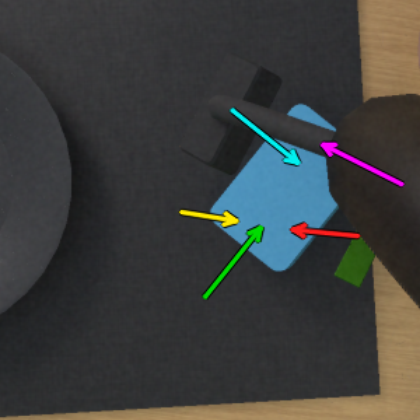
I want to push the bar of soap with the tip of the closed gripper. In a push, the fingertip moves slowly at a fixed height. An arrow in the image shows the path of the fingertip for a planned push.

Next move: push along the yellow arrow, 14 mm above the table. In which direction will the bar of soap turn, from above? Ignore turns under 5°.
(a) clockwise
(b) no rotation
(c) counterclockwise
c
